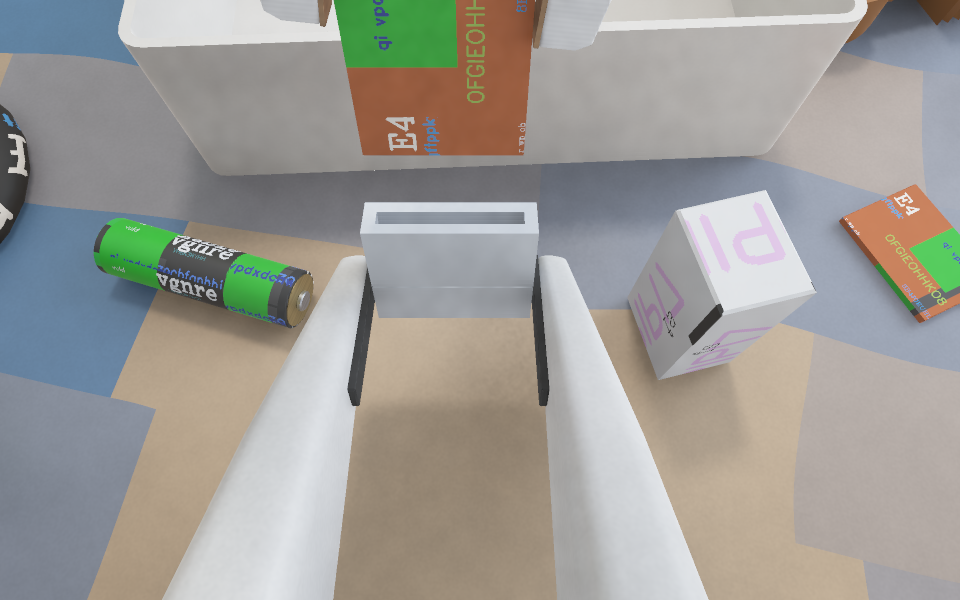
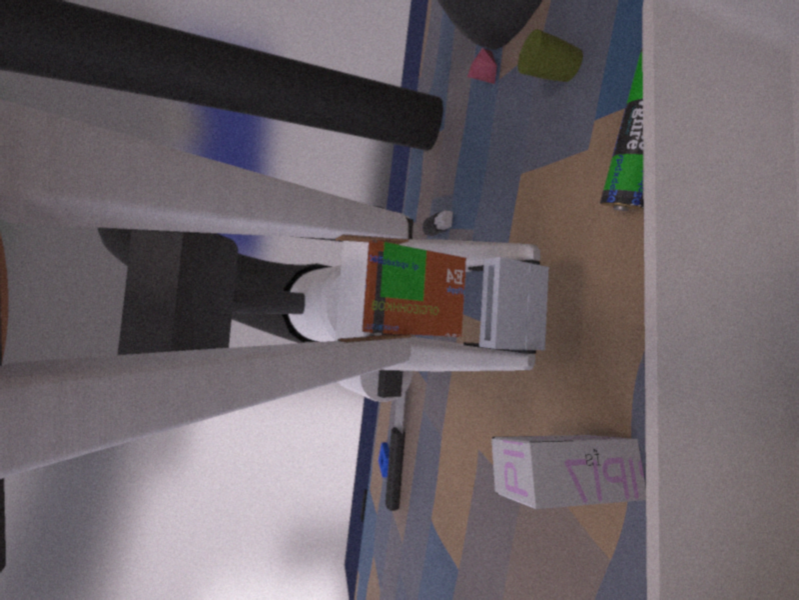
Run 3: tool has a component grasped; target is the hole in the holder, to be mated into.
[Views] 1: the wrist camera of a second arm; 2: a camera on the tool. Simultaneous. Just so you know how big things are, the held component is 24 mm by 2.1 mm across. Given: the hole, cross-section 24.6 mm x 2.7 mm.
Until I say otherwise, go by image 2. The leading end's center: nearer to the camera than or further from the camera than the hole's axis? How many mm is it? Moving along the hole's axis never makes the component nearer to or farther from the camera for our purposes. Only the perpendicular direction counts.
1.3 mm nearer
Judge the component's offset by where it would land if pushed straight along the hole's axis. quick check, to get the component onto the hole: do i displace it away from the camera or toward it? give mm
away from the camera, 1.3 mm
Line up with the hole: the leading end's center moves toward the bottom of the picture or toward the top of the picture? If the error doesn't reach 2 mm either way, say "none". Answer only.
none
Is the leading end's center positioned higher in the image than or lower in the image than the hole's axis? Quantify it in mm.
0.7 mm higher
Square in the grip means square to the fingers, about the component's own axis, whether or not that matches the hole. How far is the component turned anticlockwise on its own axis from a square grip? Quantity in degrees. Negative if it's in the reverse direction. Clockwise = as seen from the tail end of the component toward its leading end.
0
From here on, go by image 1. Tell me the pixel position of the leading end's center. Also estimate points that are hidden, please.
(443,151)
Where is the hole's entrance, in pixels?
(450,217)
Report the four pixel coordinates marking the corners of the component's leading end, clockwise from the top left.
(364,147), (523,147), (523,156), (362,156)
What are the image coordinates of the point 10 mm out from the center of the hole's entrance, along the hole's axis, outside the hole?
(447,171)
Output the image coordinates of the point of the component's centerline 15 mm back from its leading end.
(438,61)
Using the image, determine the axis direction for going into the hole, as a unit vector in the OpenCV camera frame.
[0.00, 0.60, 0.80]
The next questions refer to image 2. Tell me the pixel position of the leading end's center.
(462,297)
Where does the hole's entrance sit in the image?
(489,302)
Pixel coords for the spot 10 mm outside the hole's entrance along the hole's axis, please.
(465,299)
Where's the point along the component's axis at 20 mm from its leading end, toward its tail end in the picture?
(406,290)
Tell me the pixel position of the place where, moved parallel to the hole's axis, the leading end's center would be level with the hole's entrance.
(492,300)
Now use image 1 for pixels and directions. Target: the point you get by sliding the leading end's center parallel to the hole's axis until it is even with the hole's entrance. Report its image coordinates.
(447,212)
